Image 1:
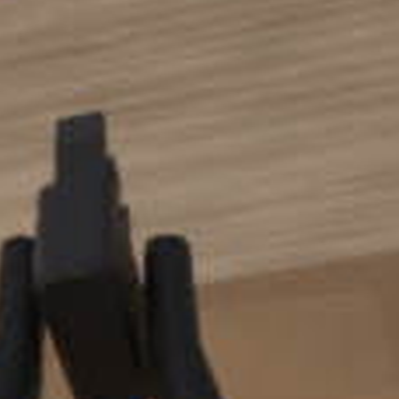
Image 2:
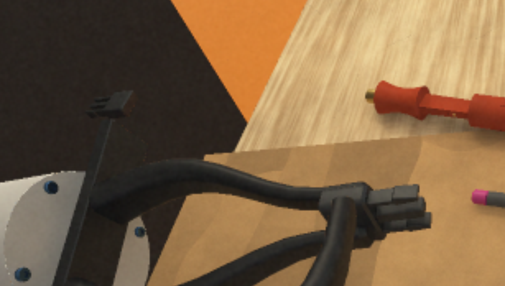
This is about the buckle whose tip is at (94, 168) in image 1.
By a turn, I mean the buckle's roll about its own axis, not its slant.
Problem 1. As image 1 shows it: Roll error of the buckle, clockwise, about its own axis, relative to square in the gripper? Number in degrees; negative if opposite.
-13
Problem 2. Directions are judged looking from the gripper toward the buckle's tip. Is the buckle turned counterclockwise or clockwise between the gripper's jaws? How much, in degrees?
counterclockwise, 13°
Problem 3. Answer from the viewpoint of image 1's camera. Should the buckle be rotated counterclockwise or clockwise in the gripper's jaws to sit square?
clockwise
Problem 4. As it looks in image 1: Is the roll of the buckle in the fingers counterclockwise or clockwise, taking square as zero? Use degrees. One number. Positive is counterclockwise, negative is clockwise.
13
